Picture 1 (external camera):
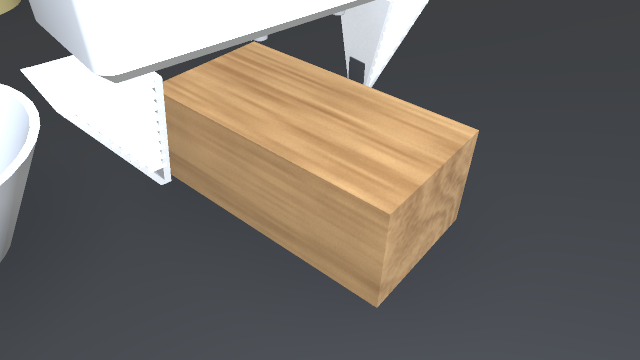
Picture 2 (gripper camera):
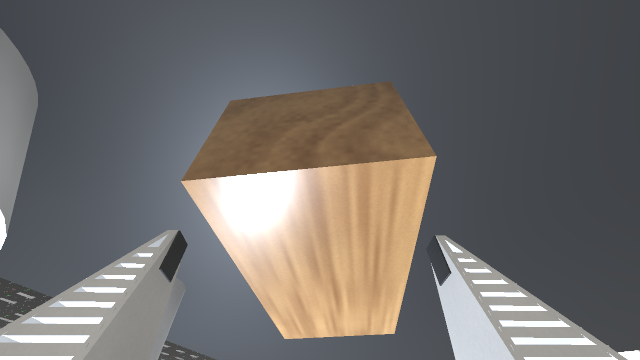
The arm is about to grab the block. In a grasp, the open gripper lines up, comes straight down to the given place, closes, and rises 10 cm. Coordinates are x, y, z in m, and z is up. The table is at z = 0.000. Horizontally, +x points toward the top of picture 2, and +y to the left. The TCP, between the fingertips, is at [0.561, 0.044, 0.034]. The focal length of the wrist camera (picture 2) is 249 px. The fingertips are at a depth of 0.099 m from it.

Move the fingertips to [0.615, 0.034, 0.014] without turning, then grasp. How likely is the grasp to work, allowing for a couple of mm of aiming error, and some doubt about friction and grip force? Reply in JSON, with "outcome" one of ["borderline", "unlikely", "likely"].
{"outcome": "borderline"}

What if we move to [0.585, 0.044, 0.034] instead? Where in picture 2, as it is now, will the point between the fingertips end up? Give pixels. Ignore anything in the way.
[307, 197]
